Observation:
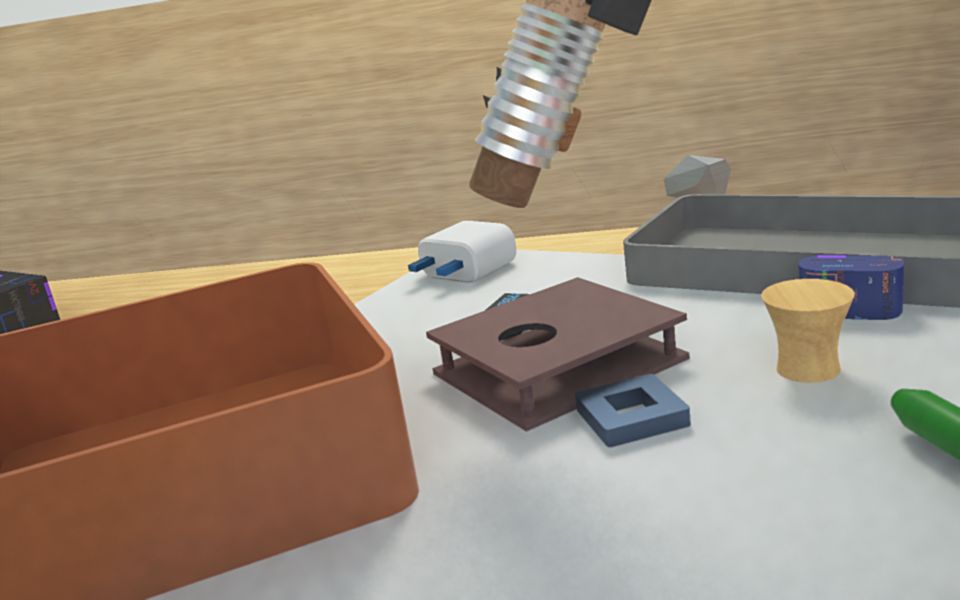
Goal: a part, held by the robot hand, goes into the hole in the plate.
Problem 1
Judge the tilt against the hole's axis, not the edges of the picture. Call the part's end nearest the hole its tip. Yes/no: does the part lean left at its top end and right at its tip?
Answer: no
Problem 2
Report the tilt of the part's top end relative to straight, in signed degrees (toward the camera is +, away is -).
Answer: -2°
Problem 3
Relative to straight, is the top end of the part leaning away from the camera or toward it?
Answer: It leans 2 degrees away from the camera.
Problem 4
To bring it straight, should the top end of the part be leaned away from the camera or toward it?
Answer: Lean it 2 degrees toward the camera.
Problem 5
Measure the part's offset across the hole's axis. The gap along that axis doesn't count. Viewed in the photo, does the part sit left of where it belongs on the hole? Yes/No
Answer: Yes
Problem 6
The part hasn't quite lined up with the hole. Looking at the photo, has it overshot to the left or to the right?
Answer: It has overshot to the left.
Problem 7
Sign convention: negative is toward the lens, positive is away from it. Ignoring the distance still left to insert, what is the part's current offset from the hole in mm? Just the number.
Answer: -3
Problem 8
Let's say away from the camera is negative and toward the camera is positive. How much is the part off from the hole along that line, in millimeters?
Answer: +3 mm
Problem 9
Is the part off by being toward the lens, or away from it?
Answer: Toward the lens, 3 mm.
